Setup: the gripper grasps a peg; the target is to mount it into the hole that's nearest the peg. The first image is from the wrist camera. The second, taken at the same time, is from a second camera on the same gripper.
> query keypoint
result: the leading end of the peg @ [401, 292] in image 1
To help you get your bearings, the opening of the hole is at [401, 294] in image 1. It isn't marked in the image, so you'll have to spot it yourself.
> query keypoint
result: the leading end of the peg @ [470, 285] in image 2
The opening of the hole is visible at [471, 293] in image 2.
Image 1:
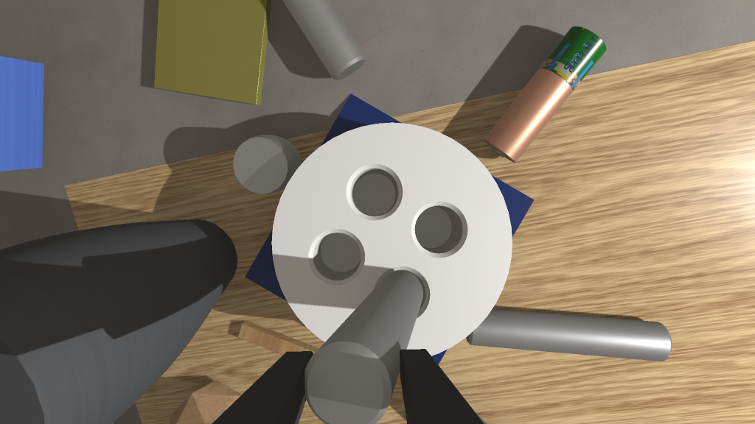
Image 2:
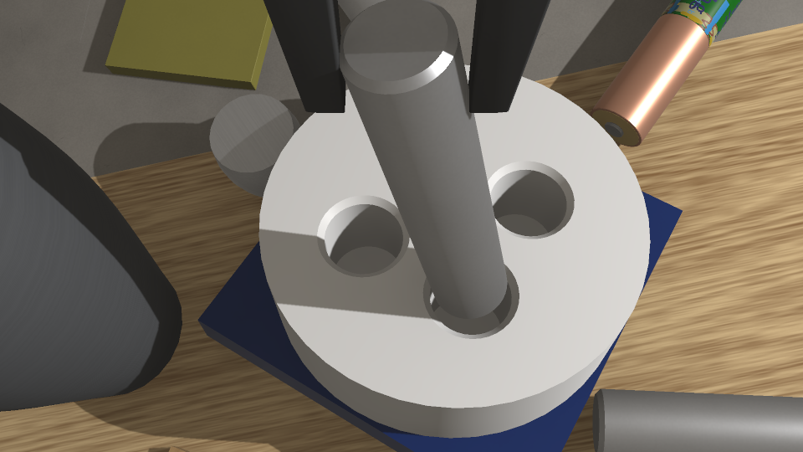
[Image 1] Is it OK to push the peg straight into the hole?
No. Swing the peg's tail end 11 degrees right, pivoting on its tip. Move the peg 0.0015 m down in the image. Then slide it straight in.
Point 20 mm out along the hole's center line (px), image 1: [404, 303]
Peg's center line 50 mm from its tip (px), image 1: [385, 320]
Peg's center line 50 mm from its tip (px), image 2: [444, 202]
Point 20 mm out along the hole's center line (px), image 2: [476, 263]
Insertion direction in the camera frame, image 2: [0.00, 0.48, 0.88]
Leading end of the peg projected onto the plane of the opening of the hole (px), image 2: [469, 288]
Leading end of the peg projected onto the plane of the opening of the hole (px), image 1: [401, 291]
